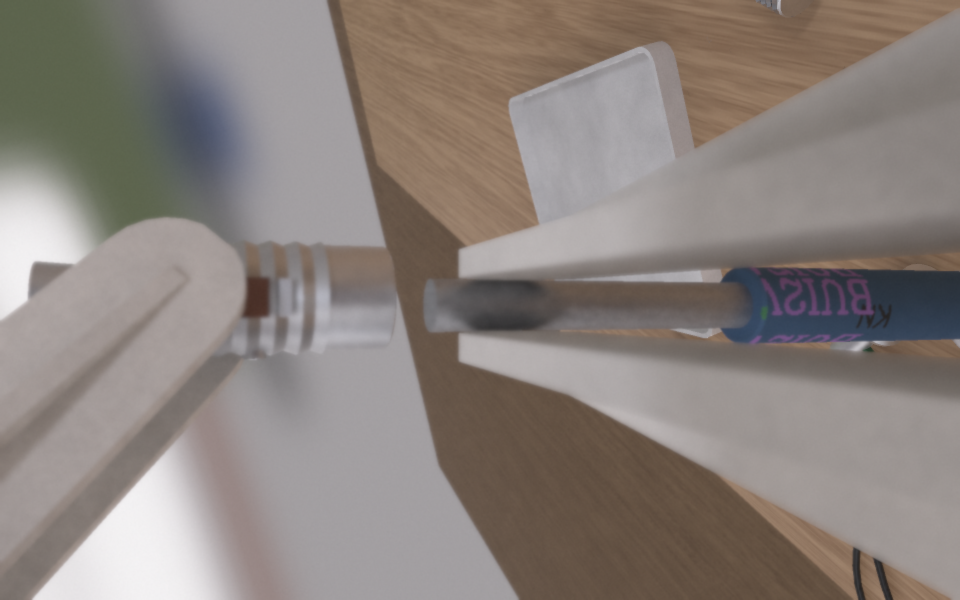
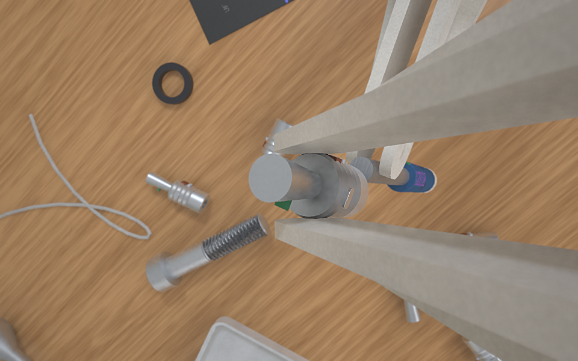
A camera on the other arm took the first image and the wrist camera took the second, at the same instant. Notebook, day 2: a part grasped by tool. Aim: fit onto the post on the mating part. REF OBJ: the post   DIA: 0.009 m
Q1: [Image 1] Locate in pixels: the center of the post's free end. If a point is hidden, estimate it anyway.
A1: x=430, y=305

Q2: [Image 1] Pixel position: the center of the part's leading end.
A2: x=383, y=297

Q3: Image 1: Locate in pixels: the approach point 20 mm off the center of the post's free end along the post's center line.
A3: x=309, y=305

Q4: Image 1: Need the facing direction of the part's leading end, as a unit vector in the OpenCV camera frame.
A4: [0.93, 0.00, 0.38]

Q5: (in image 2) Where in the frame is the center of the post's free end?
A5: x=360, y=169

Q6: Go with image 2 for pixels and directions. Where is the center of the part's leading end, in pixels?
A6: x=342, y=190

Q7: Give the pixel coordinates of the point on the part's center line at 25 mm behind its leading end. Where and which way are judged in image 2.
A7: x=315, y=186

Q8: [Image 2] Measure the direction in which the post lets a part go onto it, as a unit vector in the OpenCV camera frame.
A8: [0.46, 0.03, 0.89]

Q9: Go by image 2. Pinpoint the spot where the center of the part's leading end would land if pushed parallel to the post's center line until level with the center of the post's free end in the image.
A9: x=348, y=191

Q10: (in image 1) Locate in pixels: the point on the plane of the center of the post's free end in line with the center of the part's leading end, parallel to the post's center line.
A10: x=417, y=297

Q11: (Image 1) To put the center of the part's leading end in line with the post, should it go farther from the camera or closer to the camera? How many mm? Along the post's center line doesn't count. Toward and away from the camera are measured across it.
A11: 8.7 mm closer

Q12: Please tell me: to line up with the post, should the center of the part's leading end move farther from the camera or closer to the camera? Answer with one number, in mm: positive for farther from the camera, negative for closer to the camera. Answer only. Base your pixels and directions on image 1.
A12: -8.7

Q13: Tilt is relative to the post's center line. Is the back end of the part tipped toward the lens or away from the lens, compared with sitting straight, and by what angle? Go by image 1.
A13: Toward the lens, 3°

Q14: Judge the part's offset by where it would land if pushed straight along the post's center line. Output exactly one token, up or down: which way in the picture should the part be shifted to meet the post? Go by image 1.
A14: down

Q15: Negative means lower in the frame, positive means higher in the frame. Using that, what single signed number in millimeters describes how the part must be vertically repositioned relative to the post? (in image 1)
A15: -1.3 mm
